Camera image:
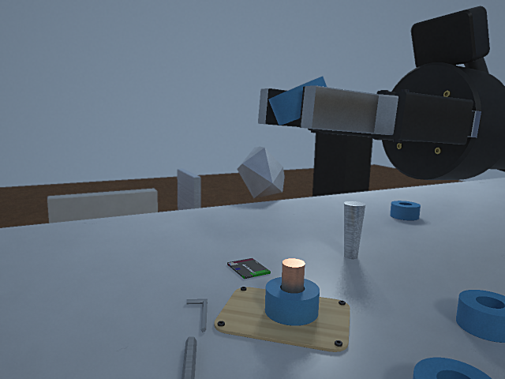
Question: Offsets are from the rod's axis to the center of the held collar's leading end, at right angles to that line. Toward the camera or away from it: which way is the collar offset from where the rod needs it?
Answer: Away
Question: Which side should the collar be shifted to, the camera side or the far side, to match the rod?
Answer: The camera side, 5.6 mm.
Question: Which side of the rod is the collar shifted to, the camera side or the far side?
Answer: The far side, 5.6 mm.
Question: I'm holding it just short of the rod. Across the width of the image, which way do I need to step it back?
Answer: To the left.
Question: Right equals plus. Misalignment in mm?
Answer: 3.1 mm
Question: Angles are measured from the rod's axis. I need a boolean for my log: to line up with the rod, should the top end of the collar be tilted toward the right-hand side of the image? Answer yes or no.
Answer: yes
